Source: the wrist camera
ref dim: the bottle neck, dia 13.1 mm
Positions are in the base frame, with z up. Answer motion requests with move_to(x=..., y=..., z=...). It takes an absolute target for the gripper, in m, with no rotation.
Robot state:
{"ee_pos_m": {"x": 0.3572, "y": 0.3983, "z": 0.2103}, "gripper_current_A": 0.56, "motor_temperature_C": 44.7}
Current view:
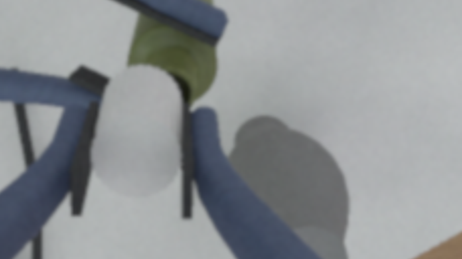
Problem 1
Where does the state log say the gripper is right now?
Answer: {"x": 0.3572, "y": 0.3983, "z": 0.2103}
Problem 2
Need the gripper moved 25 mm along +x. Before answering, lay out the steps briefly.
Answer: Now at {"x": 0.3572, "y": 0.3983, "z": 0.2103}
Move by {"x": 0.0250, "y": 0.0000, "z": 0.0000}
x: 0.3572 + 0.0250 = 0.3822
y: 0.3983 + 0.0000 = 0.3983
z: 0.2103 + 0.0000 = 0.2103
=> move_to(x=0.3822, y=0.3983, z=0.2103)
